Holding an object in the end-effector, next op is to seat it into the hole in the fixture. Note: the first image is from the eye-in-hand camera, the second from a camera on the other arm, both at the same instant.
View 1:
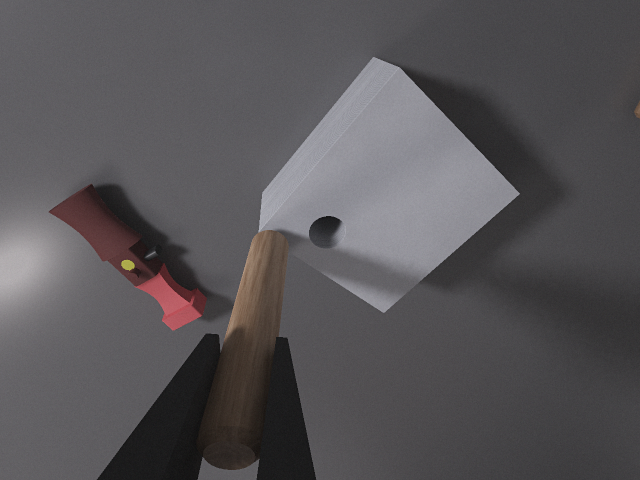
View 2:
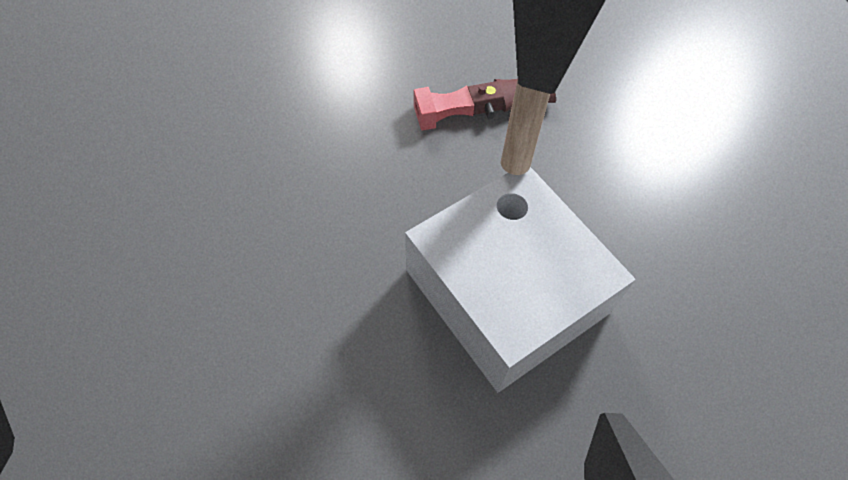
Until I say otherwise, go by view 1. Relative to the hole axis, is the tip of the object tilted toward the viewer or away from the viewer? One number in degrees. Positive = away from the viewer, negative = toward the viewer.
-0.1
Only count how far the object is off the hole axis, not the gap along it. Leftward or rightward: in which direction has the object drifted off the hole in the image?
Leftward
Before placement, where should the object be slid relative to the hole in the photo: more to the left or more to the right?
It should be slid more to the right.
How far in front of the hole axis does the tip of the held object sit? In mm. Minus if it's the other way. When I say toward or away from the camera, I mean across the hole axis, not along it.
-2.1
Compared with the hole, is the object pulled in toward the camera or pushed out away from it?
Pushed out
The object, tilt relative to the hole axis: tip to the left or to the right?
Right
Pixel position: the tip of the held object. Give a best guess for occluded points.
[270, 243]
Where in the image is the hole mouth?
[327, 232]
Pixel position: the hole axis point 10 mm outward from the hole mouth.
[330, 245]
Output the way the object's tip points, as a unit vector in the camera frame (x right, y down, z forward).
[-0.01, -0.52, 0.86]
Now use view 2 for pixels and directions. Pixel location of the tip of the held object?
[514, 166]
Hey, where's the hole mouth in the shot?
[512, 206]
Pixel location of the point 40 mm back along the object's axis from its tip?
[529, 106]
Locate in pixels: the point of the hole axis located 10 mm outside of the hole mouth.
[515, 194]
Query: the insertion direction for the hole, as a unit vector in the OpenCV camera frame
[-0.02, 0.49, 0.87]
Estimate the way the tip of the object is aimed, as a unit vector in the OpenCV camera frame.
[-0.03, 0.56, 0.83]
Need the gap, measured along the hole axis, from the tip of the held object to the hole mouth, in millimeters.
0.8 mm
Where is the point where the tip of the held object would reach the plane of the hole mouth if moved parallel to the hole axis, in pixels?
[514, 167]
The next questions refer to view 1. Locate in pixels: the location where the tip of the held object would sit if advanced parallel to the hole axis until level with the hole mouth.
[270, 242]
